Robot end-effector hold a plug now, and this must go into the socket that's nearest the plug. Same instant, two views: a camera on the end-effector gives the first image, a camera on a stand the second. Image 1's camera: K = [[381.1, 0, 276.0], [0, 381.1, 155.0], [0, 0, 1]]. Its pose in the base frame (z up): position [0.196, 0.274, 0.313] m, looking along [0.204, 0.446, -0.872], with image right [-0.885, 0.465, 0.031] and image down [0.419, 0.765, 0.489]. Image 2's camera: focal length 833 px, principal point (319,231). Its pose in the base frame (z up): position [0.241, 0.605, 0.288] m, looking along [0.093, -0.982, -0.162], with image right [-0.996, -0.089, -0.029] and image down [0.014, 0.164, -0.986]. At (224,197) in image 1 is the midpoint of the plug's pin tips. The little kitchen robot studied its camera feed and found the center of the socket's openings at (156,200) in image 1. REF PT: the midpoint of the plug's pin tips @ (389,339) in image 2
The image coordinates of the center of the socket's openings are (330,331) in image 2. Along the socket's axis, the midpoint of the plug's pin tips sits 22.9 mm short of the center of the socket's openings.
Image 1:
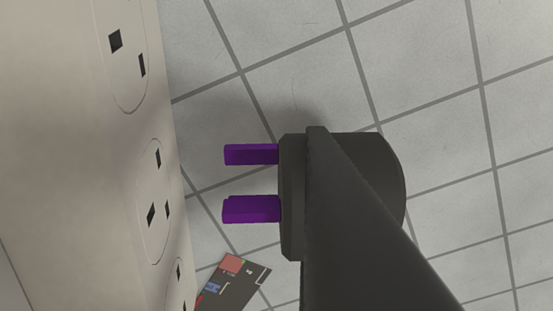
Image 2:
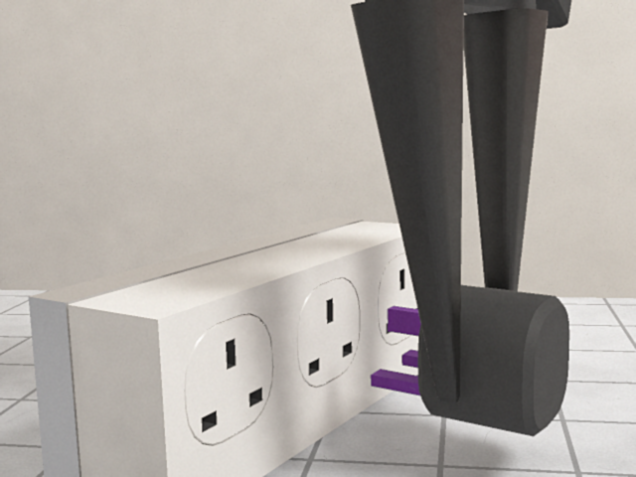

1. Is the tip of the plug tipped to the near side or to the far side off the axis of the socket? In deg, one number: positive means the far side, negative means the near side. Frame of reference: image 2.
0
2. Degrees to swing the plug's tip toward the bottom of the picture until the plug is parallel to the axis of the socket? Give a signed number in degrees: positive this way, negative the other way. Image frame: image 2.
+1
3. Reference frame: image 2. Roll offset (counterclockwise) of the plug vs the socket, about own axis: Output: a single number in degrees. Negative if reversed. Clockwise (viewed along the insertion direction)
+1
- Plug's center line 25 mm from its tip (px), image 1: (297,195)
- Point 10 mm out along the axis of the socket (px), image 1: (186,200)
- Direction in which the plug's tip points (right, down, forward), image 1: [-1.00, 0.02, -0.04]
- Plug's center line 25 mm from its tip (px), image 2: (458,351)
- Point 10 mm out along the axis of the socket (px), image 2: (355,335)
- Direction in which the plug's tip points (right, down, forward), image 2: [-0.84, -0.08, 0.54]
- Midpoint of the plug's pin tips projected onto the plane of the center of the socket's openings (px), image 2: (331,331)
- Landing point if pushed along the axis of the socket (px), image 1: (156,198)
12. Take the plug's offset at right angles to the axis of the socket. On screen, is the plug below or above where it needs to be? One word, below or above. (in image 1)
above
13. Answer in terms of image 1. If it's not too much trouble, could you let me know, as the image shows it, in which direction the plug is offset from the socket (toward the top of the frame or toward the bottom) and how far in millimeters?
Toward the top of the frame, 0.8 mm
